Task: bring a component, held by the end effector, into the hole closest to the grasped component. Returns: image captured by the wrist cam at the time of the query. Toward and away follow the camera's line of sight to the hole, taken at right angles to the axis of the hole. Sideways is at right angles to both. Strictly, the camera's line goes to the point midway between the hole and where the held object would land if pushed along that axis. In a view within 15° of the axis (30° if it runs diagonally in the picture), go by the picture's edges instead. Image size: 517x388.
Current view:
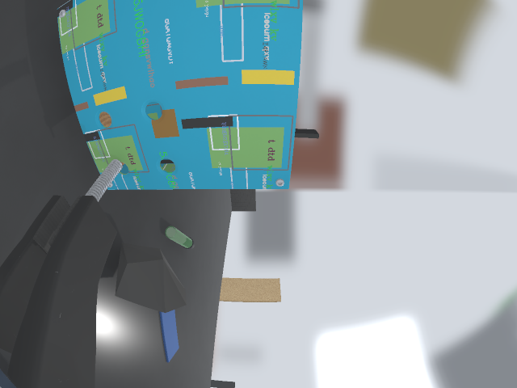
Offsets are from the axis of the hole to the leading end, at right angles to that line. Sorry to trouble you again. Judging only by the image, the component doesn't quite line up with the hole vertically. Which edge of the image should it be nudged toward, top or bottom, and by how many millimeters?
Bottom, 4 mm
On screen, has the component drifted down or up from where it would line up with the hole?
Up
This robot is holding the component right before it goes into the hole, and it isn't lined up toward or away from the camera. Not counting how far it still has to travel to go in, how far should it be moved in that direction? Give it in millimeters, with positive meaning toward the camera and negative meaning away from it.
-3 mm
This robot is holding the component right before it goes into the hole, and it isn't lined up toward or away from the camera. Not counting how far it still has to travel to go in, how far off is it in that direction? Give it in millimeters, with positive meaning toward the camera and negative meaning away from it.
+3 mm
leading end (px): [117, 164]
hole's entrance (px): [121, 169]
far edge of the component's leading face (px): [114, 167]
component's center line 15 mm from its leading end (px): [104, 180]
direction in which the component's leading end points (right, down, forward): [0.00, -0.67, 0.74]
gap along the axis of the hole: 2 mm
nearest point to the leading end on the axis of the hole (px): [119, 171]
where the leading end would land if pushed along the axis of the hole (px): [118, 162]
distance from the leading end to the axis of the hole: 5 mm
